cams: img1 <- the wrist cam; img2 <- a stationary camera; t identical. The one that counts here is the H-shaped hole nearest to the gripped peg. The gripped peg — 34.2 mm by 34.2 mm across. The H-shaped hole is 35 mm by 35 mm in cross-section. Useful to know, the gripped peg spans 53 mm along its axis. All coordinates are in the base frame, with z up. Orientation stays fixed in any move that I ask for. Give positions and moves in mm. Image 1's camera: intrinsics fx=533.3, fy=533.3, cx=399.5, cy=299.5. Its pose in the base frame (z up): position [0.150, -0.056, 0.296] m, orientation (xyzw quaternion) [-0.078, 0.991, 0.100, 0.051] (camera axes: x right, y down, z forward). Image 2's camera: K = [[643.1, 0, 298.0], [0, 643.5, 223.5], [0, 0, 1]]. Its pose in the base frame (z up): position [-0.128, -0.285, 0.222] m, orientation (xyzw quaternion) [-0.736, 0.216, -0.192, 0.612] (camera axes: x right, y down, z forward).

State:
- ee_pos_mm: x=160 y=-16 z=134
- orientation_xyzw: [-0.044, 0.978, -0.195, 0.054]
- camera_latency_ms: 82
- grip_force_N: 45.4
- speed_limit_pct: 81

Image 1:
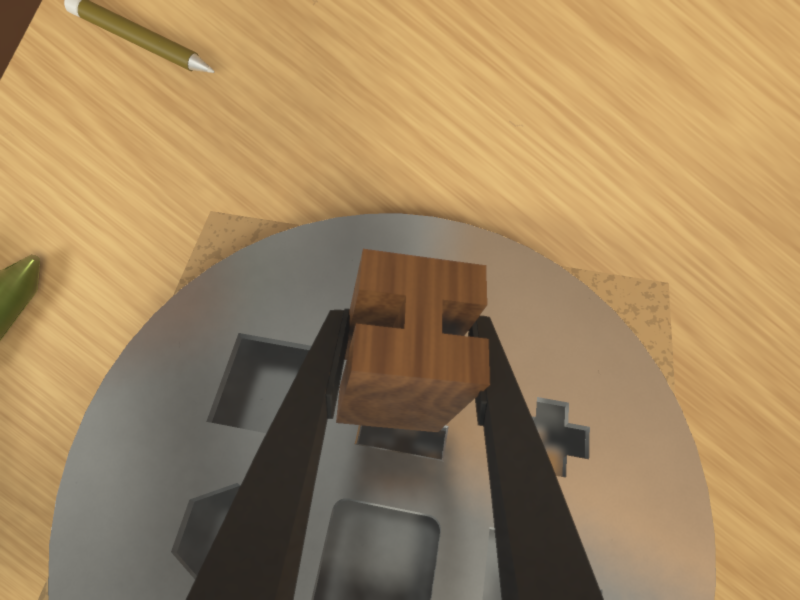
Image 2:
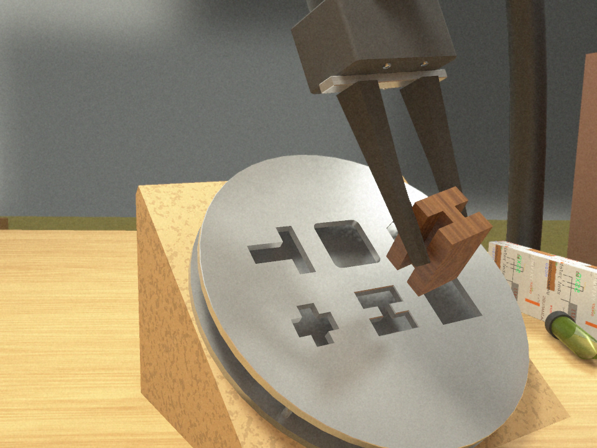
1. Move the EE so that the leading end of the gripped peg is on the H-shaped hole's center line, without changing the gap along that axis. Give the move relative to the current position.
x=-6 y=-2 z=-2
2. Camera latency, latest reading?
82 ms
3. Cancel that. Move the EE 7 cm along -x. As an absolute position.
x=90 y=-16 z=134
